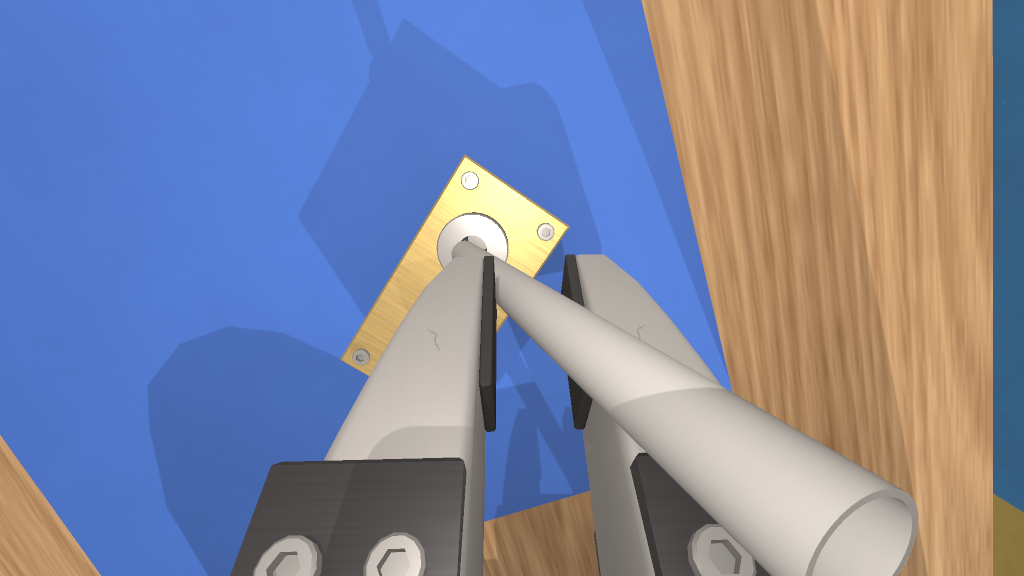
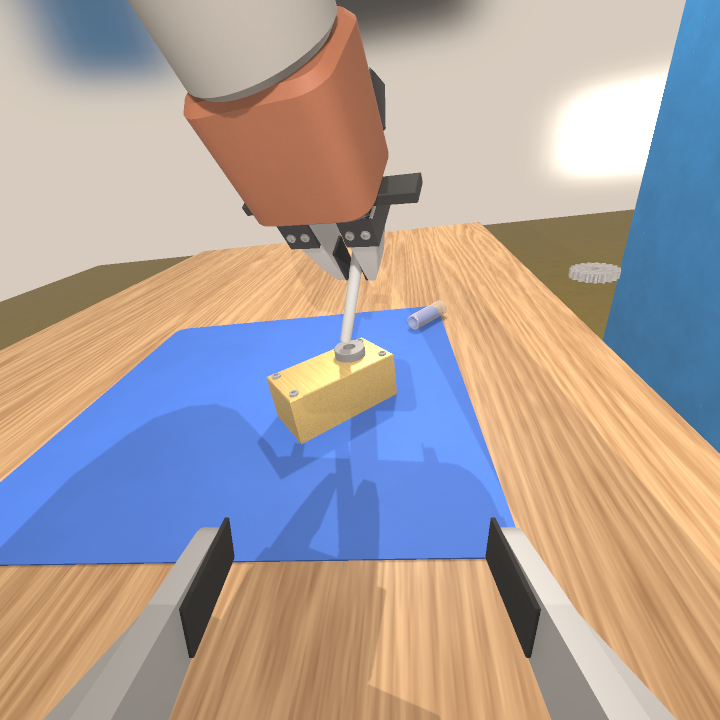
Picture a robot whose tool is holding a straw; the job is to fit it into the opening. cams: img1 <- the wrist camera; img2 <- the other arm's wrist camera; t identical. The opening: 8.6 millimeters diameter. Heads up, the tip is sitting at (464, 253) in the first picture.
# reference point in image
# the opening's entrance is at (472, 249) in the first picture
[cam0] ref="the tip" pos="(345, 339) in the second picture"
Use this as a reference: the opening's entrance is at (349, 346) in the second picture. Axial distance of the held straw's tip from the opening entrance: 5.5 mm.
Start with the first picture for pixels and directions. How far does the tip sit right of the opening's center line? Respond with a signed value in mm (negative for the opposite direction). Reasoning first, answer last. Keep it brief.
Tip at (464, 253), opening at (472, 249)
Gap along the axis ≈ 5.5 mm
Pushed straight in, it lands at (466, 251)
Its miss has a component of 5.8 px left
Scale that way ≈ 3.39 px/mm
Offset = 5.8 / 3.39 = 1.7 mm
=> -1.7

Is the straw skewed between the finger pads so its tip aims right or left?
left

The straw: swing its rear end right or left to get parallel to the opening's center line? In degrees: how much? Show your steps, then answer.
Tip at (464, 253)
50 mm back along its center line: (519, 295)
If it were straight, that would be at (432, 298)
The difference has a component of 86.1 px right
At about 6.01 px/mm, that's 86.1 / 6.01 = 14.3 mm
Its rear end leans asin(14.3 / 50) = 17° that way, so its tip points left
=> left, 17 degrees

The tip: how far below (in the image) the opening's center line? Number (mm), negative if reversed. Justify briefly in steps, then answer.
Tip at (464, 253), opening at (472, 249)
Gap along the axis ≈ 5.5 mm
Pushed straight in, it lands at (466, 251)
Its miss has a component of 1.2 px down in the image
Scale that way ≈ 3.37 px/mm
Offset = 1.2 / 3.37 = 0.4 mm
=> 0.4
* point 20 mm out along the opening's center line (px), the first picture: (465, 260)
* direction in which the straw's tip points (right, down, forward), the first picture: [-0.30, -0.23, 0.93]
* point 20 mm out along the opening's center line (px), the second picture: (345, 320)
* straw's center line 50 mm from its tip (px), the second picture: (355, 270)
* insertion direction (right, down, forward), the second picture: [0.12, 0.86, 0.49]
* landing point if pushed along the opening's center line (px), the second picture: (346, 346)

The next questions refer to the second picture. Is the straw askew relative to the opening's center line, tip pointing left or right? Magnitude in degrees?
left, 15 degrees

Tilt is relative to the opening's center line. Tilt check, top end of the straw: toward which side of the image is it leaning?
Right
